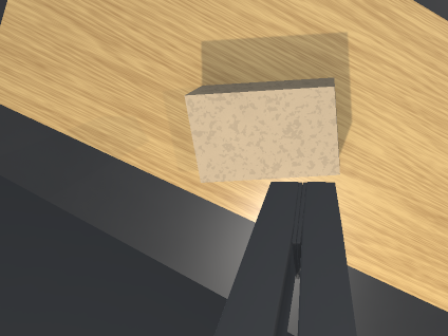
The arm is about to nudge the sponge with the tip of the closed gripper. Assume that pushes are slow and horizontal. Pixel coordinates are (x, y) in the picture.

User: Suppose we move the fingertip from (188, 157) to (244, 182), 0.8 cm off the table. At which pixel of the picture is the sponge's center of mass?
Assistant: (269, 128)

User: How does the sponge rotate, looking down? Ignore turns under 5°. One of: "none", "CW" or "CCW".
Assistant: CCW
